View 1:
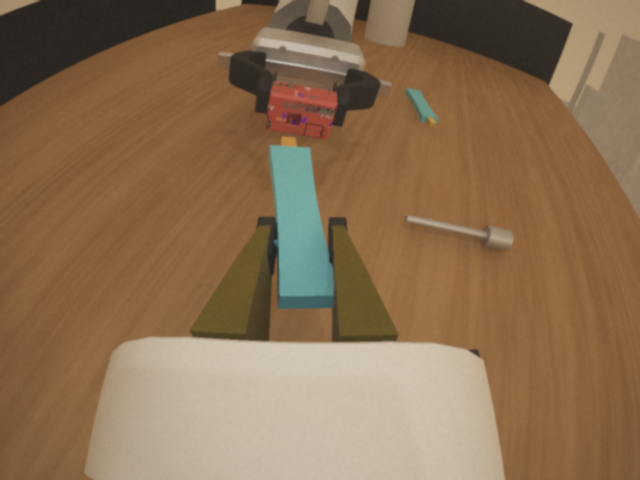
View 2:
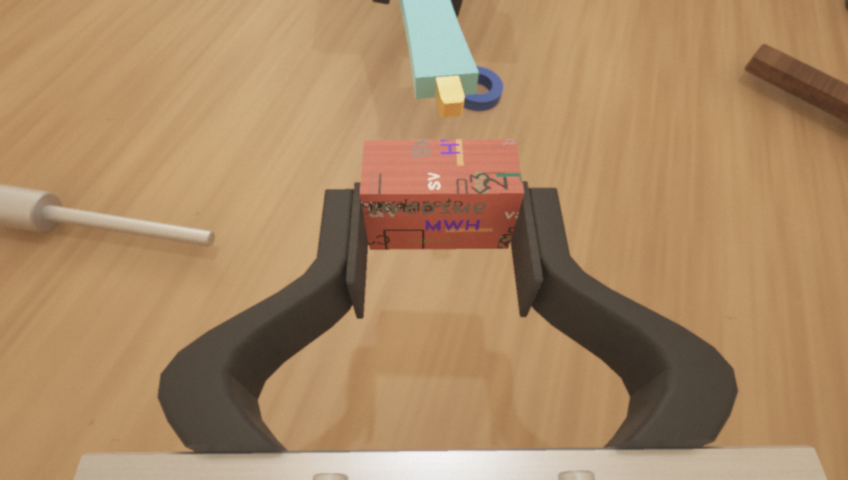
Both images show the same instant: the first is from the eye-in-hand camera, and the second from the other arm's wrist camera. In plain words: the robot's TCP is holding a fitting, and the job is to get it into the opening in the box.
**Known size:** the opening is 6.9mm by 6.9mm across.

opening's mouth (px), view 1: [293, 119]
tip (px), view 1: [287, 141]
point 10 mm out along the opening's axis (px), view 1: [292, 129]
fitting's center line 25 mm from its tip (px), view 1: [291, 176]
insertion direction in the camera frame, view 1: [0.00, -0.74, 0.67]
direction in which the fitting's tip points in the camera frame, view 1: [-0.14, -0.76, 0.64]
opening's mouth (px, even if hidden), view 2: [450, 171]
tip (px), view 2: [452, 109]
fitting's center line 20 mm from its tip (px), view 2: [439, 61]
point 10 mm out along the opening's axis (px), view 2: [449, 140]
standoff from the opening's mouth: 21.1 mm
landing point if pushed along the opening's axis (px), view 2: [456, 172]
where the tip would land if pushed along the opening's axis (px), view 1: [290, 119]
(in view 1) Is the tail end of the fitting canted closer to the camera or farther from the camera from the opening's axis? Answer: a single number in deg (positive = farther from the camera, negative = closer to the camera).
1
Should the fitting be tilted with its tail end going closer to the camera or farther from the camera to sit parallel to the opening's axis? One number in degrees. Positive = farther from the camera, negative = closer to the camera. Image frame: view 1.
-1
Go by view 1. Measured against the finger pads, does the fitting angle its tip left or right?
left
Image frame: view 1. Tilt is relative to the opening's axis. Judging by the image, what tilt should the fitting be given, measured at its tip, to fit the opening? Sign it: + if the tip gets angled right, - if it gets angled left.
8°
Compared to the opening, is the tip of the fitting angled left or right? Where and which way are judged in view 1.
Left.
